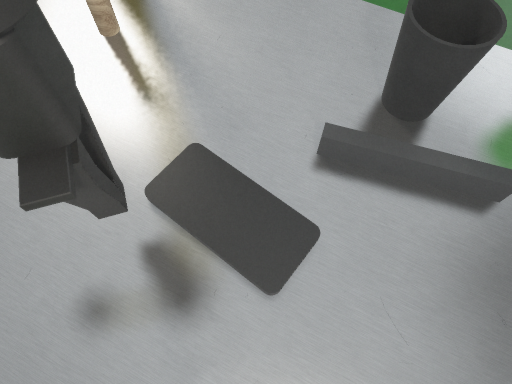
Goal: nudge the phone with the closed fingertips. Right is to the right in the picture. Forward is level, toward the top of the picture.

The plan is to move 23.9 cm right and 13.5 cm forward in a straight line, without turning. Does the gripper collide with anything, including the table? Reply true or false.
true
